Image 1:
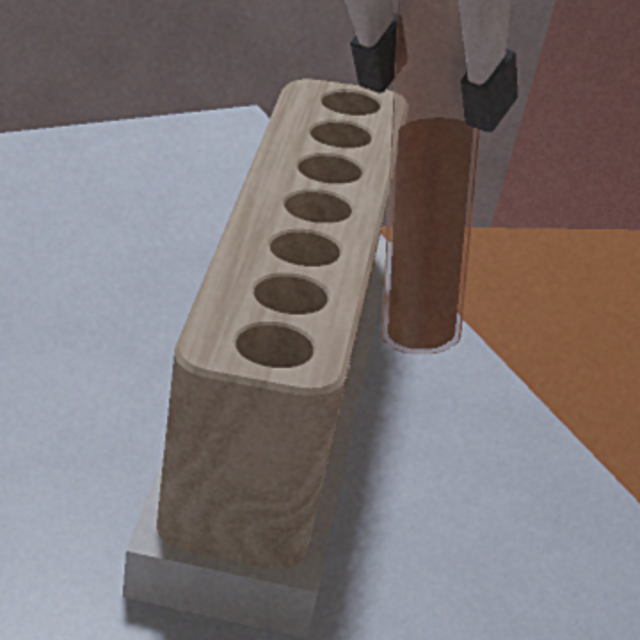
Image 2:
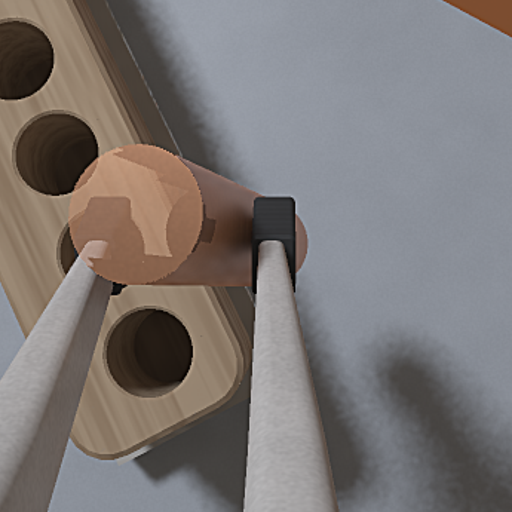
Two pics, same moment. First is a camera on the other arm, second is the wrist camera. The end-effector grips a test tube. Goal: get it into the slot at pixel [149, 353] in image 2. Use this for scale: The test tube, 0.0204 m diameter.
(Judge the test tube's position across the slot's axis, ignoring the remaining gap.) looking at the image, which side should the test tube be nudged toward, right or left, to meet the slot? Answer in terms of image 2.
left
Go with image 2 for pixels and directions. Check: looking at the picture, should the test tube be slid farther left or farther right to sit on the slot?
Farther left
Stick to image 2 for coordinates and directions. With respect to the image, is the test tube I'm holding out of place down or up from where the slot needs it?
up
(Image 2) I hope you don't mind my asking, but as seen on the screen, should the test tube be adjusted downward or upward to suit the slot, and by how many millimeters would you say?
Downward, 26 mm
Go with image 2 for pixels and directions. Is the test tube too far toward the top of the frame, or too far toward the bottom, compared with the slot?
Too far toward the top
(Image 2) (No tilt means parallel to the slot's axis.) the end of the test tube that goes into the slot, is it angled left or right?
right
